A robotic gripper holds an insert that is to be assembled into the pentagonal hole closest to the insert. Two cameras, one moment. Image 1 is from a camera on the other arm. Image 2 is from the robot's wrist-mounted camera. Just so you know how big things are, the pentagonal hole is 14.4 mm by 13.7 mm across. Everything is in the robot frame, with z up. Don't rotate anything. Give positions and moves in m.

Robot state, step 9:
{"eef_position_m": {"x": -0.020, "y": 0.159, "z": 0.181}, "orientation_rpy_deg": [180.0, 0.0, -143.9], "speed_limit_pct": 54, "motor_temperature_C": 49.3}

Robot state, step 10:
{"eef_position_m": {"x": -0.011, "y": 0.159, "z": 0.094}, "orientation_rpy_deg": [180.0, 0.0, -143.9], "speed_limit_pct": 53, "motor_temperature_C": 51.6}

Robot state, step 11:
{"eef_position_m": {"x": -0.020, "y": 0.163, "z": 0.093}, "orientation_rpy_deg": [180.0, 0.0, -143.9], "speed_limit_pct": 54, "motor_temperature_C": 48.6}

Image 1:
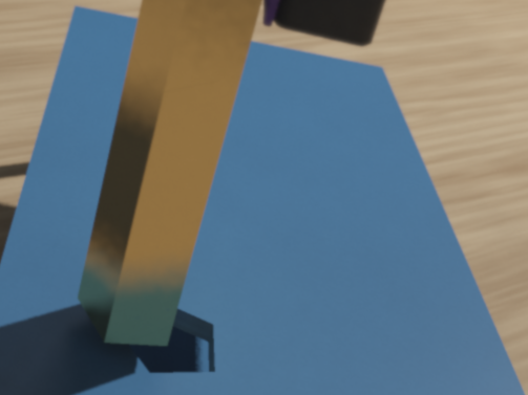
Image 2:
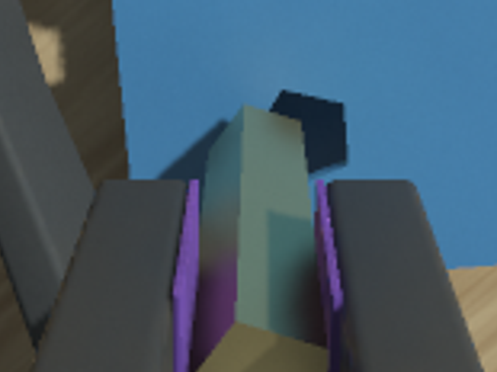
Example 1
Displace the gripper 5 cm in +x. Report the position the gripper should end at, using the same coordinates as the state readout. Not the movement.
{"x": 0.030, "y": 0.163, "z": 0.093}

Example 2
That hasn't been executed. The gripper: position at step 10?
{"x": -0.011, "y": 0.159, "z": 0.094}

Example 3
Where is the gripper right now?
{"x": -0.020, "y": 0.163, "z": 0.093}

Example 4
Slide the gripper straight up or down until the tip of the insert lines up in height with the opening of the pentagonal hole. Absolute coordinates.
{"x": -0.020, "y": 0.163, "z": 0.090}
